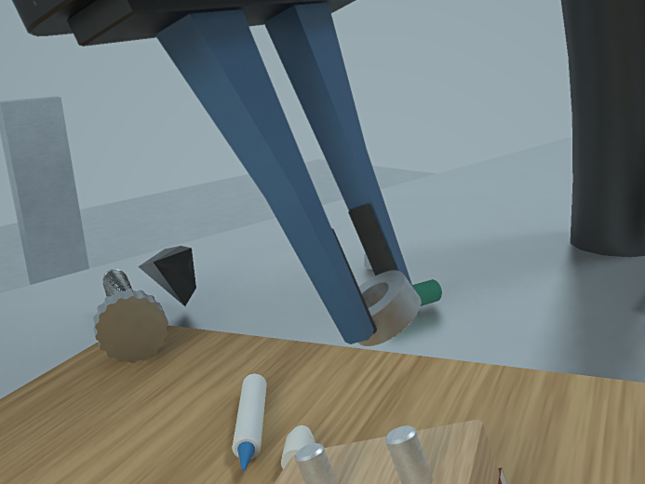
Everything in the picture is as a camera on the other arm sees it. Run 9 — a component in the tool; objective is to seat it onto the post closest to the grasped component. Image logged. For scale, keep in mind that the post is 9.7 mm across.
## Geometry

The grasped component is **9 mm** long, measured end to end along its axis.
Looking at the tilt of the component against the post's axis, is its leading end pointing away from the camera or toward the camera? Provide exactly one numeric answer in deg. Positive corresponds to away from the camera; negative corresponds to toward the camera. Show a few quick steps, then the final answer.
Leading end at (388, 319)
10 mm back along its center line: (369, 293)
If it were straight, that would be at (377, 287)
The difference has a component of 1.5 px toward the camera
At about 0.88 px/mm, that's 1.5 / 0.88 = 1.7 mm
Its rear end leans asin(1.7 / 10) = 10° that way, so its leading end points away from the camera
=> 10
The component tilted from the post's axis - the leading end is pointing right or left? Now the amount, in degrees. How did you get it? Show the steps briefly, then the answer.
Leading end at (388, 319)
10 mm back along its center line: (369, 293)
If it were straight, that would be at (377, 287)
The difference has a component of 9.6 px left
At about 3.62 px/mm, that's 9.6 / 3.62 = 2.7 mm
Its rear end leans asin(2.7 / 10) = 16° that way, so its leading end points right
=> 16° right
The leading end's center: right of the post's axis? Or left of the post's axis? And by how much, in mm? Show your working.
Leading end at (388, 319), post at (399, 433)
Gap along the axis ≈ 35.6 mm
Pushed straight on, it lands at (428, 429)
Its miss has a component of 28.1 px right
Scale that way ≈ 3.39 px/mm
Offset = 28.1 / 3.39 = 8.3 mm
=> 8.3 mm right
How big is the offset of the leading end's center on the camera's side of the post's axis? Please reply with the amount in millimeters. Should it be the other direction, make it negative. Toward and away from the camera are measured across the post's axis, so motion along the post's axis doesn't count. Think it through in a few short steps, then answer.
Leading end at (388, 319), post at (399, 433)
Gap along the axis ≈ 35.6 mm
Pushed straight on, it lands at (428, 429)
Its miss has a component of 6.4 px toward the camera
Scale that way ≈ 1.47 px/mm
Offset = 6.4 / 1.47 = 4.4 mm
=> 4.4
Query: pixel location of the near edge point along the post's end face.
(401, 438)
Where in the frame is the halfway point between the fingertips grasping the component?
(382, 316)
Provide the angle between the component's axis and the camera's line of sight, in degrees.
64
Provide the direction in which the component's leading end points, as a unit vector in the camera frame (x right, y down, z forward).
[0.55, 0.73, 0.40]
